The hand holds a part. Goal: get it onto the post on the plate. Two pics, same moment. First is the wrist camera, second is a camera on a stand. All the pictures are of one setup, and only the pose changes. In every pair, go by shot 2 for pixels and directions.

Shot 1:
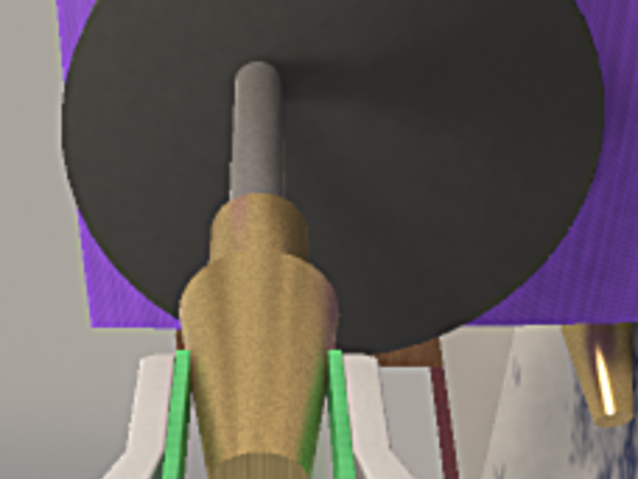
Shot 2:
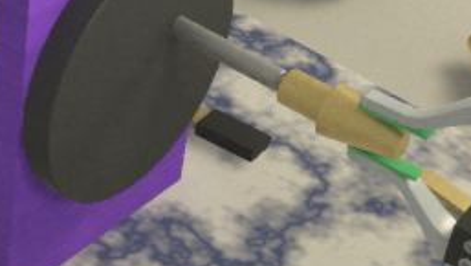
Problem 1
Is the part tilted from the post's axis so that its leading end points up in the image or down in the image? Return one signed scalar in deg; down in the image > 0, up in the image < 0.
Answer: 0
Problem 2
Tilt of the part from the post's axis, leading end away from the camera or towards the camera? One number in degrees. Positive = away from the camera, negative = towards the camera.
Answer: 0

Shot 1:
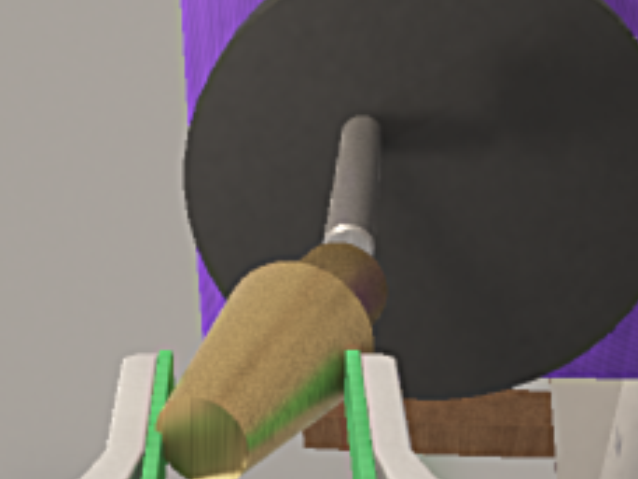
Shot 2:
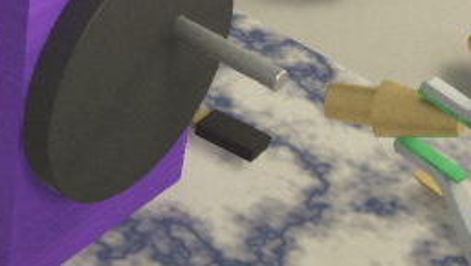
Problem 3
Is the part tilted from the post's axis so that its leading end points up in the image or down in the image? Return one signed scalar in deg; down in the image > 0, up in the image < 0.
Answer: +17
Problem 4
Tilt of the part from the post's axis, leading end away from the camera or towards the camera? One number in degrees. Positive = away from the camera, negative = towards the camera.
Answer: 0

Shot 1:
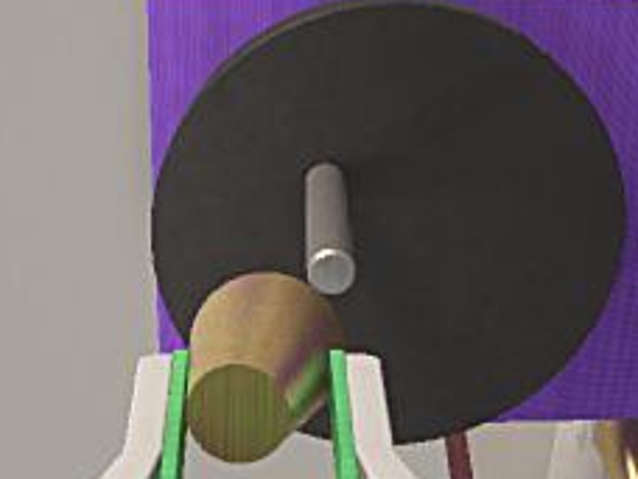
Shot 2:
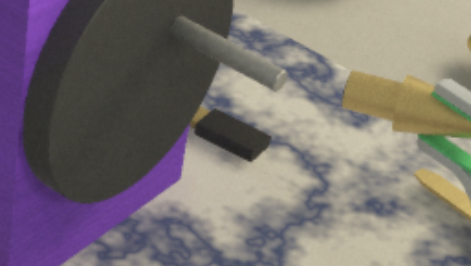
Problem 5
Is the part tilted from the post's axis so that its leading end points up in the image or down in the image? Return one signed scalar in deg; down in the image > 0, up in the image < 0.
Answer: +13
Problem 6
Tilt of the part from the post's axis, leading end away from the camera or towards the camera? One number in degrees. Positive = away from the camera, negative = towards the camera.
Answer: -10

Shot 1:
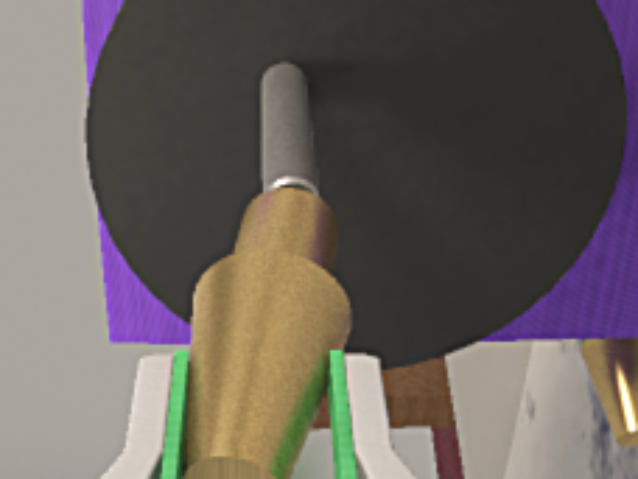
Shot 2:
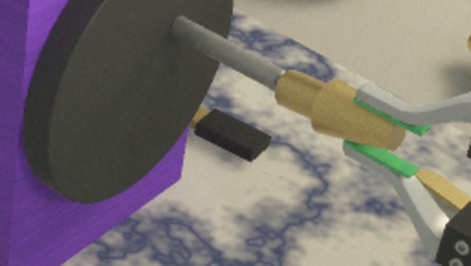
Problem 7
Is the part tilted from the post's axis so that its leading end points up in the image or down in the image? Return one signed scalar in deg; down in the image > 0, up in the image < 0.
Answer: +3
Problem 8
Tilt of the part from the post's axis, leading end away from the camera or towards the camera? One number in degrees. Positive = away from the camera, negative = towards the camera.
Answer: +10

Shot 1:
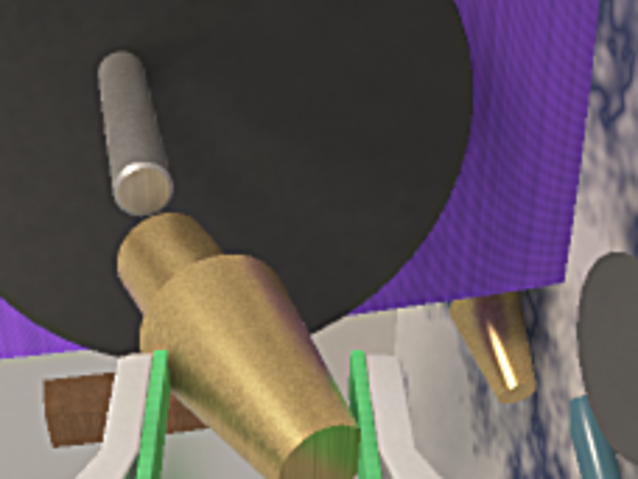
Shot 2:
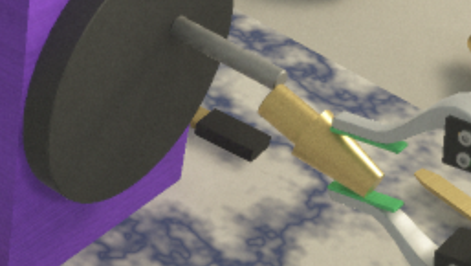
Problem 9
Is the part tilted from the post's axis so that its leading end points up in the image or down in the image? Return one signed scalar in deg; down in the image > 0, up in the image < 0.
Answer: -11
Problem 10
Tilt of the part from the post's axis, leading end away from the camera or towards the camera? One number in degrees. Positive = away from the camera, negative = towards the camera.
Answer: -9
